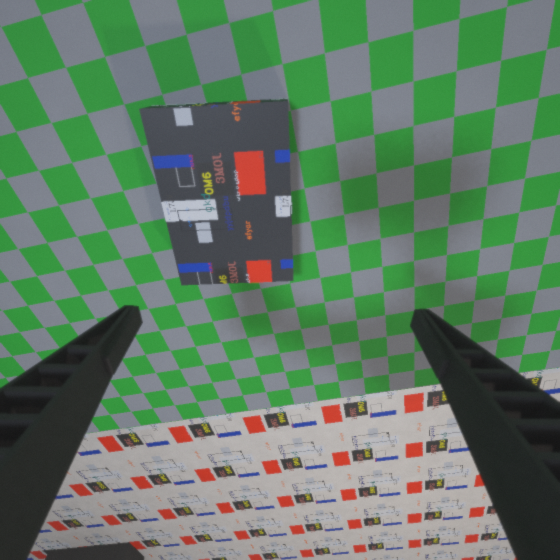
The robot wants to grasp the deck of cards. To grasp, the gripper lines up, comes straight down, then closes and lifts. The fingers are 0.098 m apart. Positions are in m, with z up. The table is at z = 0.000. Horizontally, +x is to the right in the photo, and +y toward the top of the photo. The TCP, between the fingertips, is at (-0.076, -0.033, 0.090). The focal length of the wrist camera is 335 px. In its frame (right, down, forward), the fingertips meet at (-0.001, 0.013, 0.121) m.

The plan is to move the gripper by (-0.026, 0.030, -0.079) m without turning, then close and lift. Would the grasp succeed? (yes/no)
yes

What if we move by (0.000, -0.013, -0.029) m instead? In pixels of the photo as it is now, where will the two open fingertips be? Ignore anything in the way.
(170, 296) and (384, 299)

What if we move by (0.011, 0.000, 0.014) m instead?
(161, 340) and (460, 343)
